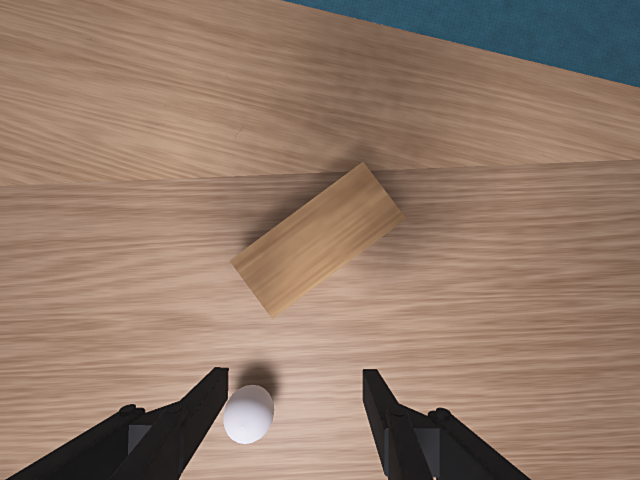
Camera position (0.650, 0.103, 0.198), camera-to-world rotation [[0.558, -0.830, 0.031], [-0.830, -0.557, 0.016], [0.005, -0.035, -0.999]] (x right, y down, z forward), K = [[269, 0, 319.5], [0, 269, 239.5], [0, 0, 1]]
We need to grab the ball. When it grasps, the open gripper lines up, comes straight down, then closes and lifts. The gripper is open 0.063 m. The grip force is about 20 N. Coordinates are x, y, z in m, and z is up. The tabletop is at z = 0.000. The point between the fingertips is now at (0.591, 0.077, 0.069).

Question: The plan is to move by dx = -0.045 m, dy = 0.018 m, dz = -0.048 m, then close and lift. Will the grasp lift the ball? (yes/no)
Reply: no

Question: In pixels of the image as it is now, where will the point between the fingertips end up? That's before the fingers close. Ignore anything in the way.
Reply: (239, 391)

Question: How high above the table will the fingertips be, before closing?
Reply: 0.022 m
